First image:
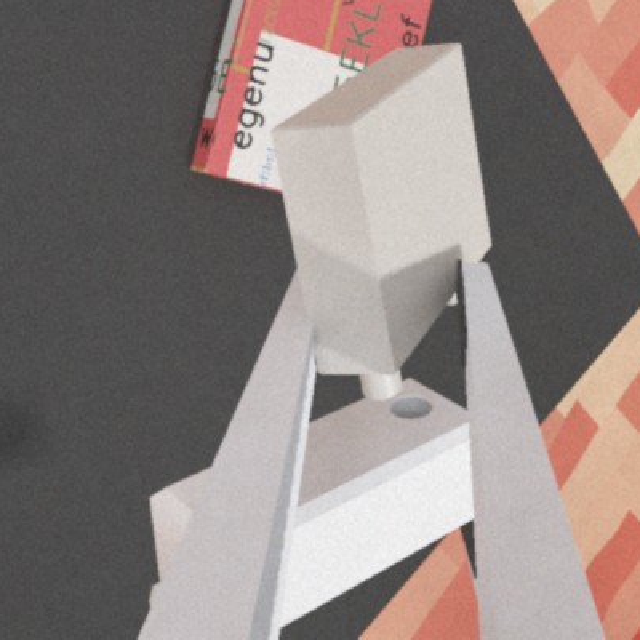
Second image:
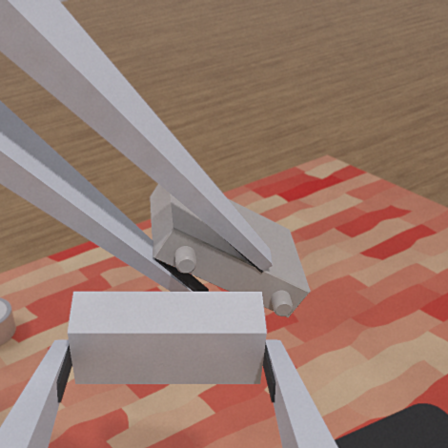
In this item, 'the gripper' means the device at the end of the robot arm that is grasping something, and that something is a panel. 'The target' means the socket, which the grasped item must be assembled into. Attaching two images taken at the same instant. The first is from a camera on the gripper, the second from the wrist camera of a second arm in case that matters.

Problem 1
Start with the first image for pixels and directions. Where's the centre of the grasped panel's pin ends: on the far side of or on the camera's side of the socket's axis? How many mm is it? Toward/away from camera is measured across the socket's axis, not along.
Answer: Far side, 10.8 mm

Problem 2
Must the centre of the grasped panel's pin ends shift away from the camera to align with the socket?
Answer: No

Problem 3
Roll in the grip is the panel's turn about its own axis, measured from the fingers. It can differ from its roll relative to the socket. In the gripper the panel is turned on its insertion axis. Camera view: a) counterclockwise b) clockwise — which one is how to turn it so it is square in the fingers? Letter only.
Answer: a

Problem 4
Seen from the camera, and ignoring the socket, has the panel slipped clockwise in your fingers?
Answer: Yes

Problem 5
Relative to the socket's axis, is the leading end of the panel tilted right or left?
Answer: Right

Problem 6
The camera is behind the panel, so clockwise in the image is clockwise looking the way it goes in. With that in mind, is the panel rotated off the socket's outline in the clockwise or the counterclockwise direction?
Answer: It's rotated off in the counterclockwise direction.

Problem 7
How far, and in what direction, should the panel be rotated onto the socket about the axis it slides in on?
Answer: 30.5 degrees clockwise

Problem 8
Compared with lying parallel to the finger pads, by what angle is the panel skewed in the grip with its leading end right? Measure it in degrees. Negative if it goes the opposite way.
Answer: 9.8

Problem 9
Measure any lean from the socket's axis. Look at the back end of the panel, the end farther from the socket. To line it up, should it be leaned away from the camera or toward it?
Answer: Toward it

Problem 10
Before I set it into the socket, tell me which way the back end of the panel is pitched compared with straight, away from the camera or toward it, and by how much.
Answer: Away from the camera by 4.2°
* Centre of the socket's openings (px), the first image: (327, 445)
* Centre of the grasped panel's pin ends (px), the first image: (420, 342)
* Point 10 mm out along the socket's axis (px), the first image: (323, 386)
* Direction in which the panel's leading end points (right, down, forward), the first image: [0.16, 0.95, 0.28]
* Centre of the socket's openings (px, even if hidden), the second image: (170, 316)
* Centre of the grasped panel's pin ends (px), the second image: (236, 288)
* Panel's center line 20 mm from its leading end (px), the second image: (228, 249)
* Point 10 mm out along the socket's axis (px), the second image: (171, 290)
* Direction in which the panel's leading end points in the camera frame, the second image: [0.06, 0.58, -0.81]
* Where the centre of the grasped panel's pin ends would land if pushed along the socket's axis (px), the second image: (238, 316)
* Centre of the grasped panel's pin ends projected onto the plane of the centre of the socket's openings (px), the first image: (422, 402)
